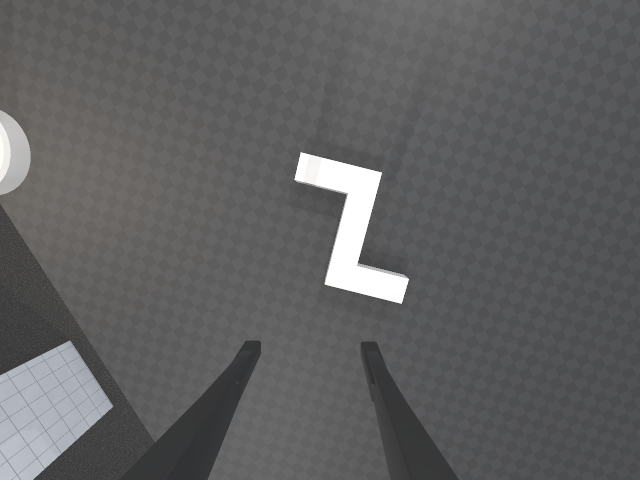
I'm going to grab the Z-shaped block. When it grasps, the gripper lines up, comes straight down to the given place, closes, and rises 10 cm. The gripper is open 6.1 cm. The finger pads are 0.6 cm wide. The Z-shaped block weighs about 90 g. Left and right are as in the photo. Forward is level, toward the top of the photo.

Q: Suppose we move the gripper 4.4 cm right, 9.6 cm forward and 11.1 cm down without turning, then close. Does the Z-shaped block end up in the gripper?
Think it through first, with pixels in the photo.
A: Open fingertips: (330, 199) and (391, 198)
Their height above the table: 0.5 cm
Way in: clear.
The fingers overlap it by 1.2 cm from their tips.
Width at the pads: 2.8 cm
Once gripped, the pads press on it about 15° from head-on.
Weight: about 90 g
Center of mass: (351, 229), 3.1 cm horizontally from the middle of where it's gripped
The pads can hold that.
Answer: Yes
